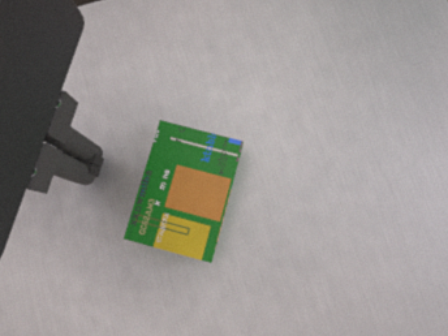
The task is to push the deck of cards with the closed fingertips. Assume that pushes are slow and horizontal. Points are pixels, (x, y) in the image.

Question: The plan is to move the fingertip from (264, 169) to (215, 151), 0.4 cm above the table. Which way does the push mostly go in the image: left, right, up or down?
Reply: left

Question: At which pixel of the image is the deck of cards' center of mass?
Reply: (186, 190)

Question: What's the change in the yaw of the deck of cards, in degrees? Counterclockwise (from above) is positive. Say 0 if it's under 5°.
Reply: 27
